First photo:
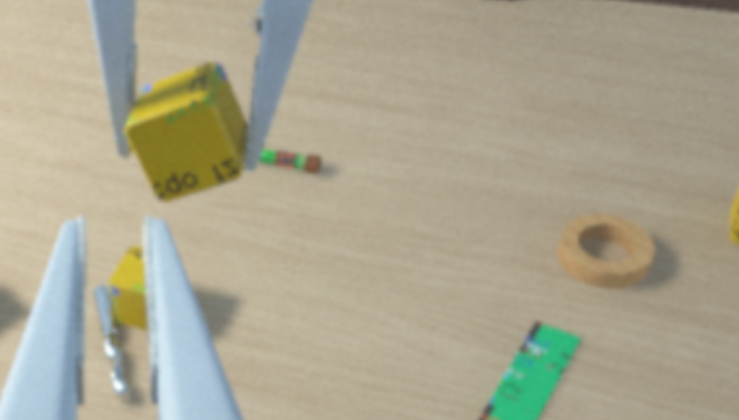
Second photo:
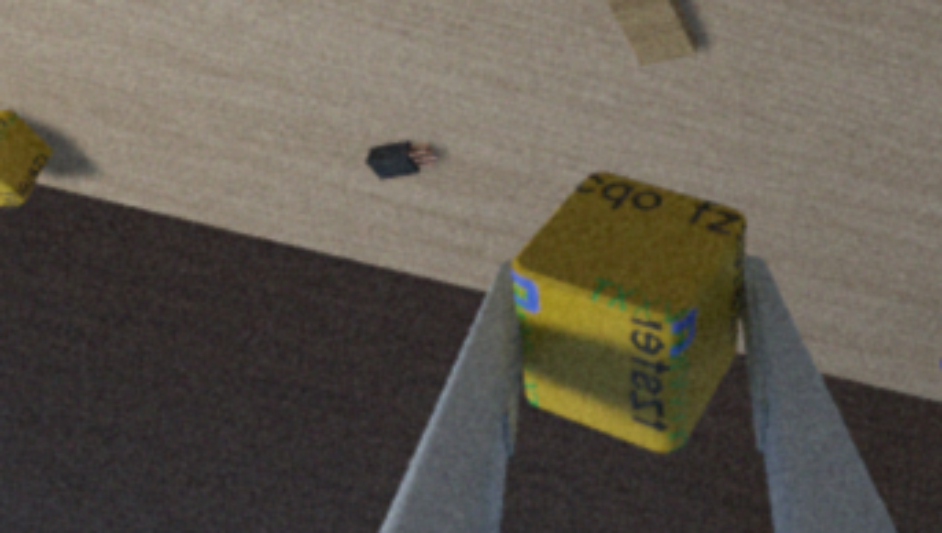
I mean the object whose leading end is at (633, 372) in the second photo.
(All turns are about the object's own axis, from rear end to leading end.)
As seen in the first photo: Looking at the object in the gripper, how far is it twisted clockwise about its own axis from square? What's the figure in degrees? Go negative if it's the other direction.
-27
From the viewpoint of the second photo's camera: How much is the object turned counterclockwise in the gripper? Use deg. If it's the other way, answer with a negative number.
-27
